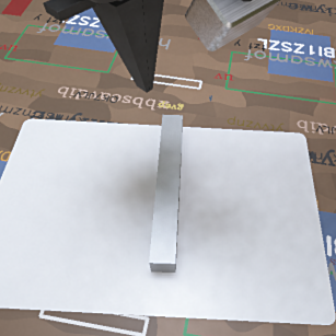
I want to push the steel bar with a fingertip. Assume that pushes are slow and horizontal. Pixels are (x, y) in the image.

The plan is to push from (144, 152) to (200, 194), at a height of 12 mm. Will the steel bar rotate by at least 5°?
Yes
